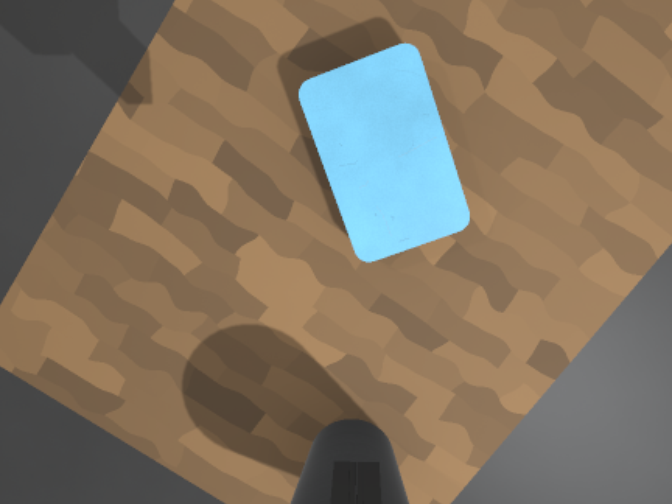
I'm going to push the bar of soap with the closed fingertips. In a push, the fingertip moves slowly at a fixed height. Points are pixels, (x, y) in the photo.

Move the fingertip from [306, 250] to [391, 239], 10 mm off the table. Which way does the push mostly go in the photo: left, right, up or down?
right

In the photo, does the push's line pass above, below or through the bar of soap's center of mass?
Below it

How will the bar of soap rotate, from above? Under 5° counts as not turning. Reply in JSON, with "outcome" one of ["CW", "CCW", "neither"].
{"outcome": "CCW"}
